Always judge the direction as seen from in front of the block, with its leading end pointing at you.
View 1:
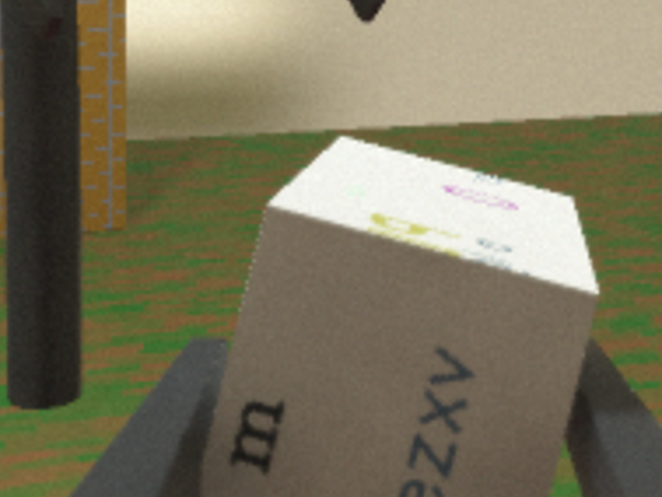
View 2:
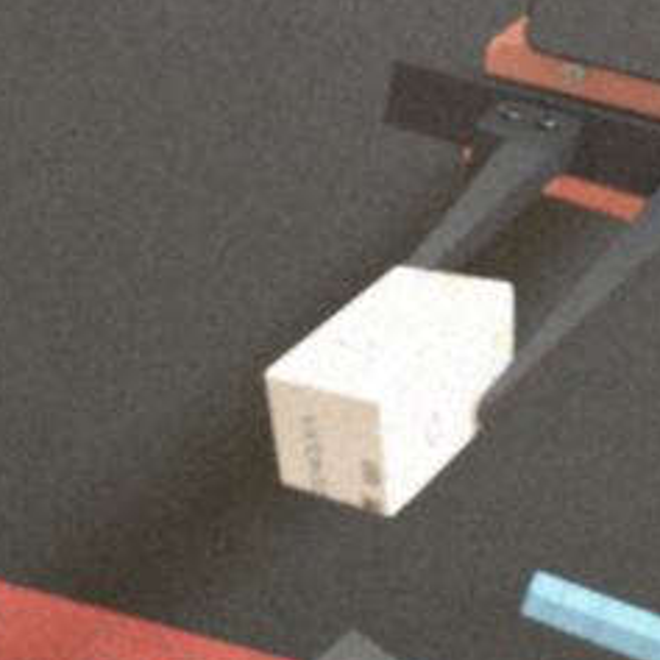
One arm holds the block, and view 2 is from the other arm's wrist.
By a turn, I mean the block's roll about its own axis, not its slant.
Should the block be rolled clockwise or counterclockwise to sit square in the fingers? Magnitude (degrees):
14° clockwise
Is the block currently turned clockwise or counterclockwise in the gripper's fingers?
Counterclockwise
